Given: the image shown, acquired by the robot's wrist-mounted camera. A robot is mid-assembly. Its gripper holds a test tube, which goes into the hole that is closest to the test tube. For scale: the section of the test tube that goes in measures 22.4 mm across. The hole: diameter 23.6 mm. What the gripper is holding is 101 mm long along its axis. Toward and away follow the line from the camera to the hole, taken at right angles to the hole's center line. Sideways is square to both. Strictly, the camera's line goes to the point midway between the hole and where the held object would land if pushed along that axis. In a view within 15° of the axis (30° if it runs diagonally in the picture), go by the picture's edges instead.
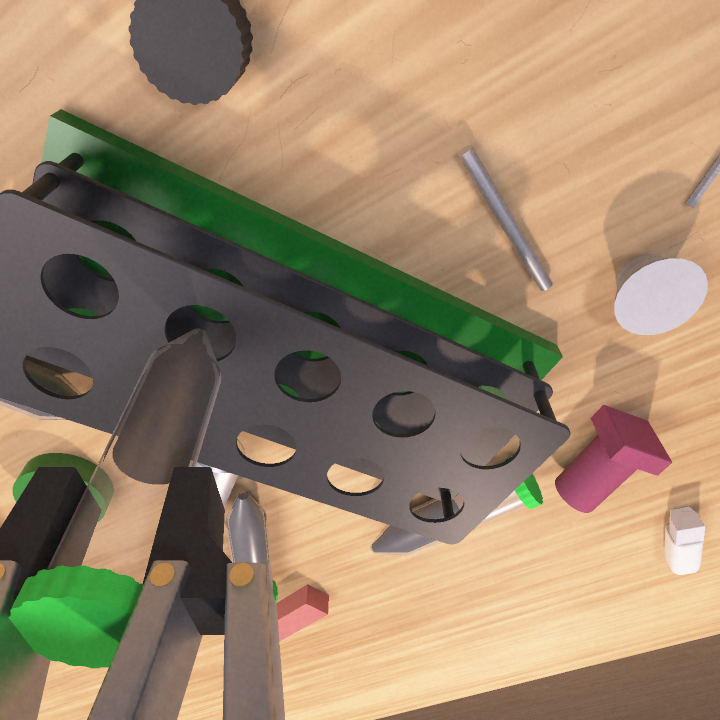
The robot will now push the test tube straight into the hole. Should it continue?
Yes. It's lined up and straight, so slide it straight in.
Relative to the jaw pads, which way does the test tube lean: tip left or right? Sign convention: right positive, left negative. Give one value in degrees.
0
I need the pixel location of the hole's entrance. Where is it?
(200, 335)
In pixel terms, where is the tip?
(199, 335)
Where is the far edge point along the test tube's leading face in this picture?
(196, 341)
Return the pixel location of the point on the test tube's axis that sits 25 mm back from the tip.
(180, 383)
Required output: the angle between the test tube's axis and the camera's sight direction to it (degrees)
38
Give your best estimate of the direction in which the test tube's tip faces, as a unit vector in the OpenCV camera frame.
[0.00, -0.61, 0.79]
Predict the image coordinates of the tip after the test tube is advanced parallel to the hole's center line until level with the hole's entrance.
(199, 335)
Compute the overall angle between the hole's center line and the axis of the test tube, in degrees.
0
